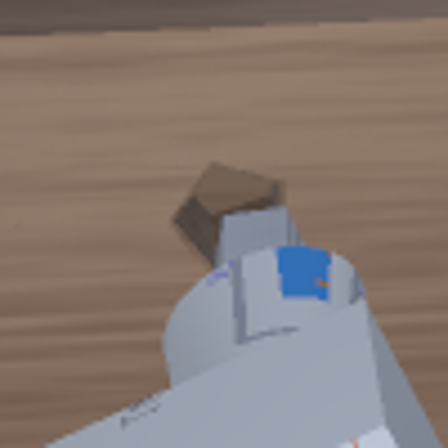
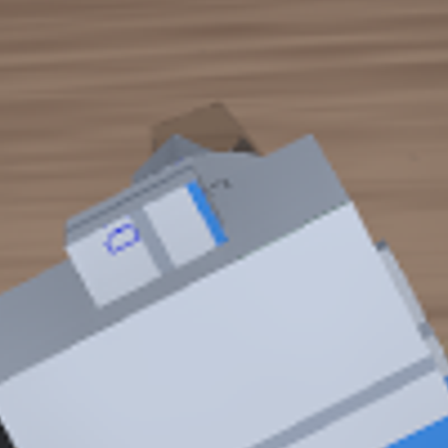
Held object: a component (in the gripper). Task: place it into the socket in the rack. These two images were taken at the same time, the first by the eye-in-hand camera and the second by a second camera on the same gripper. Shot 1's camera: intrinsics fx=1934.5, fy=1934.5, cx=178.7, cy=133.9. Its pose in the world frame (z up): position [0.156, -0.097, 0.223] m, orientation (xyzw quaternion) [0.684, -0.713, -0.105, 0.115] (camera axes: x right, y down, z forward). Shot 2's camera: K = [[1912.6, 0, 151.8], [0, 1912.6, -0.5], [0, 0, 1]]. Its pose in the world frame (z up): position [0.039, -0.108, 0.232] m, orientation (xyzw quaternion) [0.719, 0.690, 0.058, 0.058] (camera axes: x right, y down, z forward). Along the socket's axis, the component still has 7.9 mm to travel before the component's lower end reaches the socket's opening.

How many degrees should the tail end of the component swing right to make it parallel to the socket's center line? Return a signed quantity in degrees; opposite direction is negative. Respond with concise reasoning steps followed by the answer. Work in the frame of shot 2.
Tip at (182, 181)
50 mm back along its center line: (225, 349)
If it were straight, that would be at (195, 357)
The difference has a component of 29.7 px right
At about 13.59 px/mm, that's 29.7 / 13.59 = 2.2 mm
Its tail end leans asin(2.2 / 50) = 3° that way, so its tip points left
Final answer: -3
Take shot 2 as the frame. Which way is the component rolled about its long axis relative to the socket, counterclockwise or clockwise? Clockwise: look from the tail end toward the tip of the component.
counterclockwise
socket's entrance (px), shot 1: (233, 220)
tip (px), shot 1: (260, 248)
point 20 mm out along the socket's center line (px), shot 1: (243, 296)
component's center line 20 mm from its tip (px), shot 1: (264, 333)
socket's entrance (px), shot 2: (202, 161)
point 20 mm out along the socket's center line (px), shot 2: (209, 214)
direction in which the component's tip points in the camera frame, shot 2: [-0.05, -0.15, 0.99]
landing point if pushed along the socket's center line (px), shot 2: (181, 161)
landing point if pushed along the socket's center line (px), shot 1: (255, 220)
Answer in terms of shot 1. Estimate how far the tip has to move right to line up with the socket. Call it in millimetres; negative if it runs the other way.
-2.2
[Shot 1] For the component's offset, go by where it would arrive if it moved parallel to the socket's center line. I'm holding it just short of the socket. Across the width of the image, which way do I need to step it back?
To the left.
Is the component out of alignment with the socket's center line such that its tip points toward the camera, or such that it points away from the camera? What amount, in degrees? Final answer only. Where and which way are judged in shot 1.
0°
